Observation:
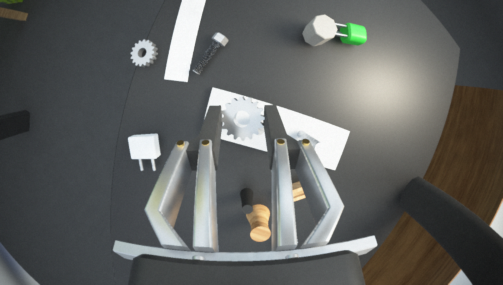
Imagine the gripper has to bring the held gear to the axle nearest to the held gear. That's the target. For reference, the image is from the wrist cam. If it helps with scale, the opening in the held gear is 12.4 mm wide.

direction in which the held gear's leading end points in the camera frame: [0.10, -0.26, 0.96]
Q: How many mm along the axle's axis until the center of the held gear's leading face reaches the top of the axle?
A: Unclear from nearly end-on: about 0 to 8 mm. A look from the side would help.
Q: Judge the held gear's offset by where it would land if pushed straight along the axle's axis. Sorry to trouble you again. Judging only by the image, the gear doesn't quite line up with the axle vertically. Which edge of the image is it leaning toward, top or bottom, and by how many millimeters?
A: Top, 10.8 mm
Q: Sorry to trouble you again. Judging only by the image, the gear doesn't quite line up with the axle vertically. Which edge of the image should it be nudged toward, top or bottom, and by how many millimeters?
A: Bottom, 10.8 mm
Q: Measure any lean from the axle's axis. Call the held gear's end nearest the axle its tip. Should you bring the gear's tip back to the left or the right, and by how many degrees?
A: The left, 8°
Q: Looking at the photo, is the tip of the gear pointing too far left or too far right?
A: It's pointing too far right.
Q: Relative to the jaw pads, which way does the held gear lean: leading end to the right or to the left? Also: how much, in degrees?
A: right, 8°
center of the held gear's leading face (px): (243, 117)
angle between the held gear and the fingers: 29°
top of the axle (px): (258, 129)
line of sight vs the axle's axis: 11°
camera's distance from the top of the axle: 16.3 cm
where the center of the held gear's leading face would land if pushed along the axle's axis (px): (243, 116)
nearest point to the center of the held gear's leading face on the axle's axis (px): (259, 130)
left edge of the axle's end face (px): (253, 129)
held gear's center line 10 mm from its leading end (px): (241, 118)
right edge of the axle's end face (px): (264, 129)
